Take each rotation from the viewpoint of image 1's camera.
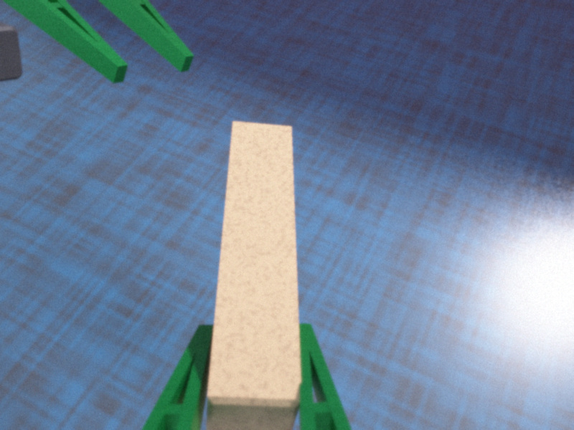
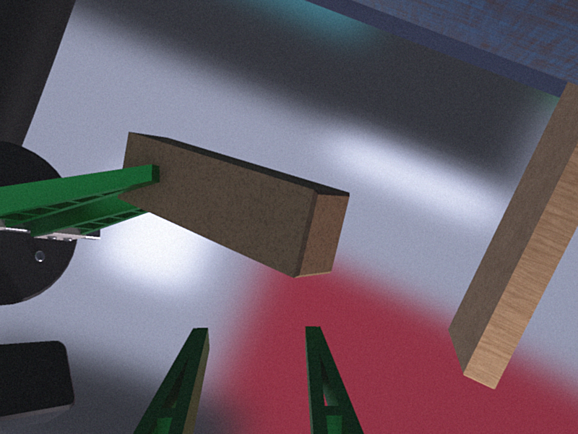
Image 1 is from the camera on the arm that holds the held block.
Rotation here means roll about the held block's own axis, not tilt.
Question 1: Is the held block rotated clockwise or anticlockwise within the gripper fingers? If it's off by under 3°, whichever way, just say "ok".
clockwise
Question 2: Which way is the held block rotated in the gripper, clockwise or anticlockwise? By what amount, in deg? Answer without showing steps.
7° clockwise
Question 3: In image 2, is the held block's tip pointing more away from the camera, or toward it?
toward
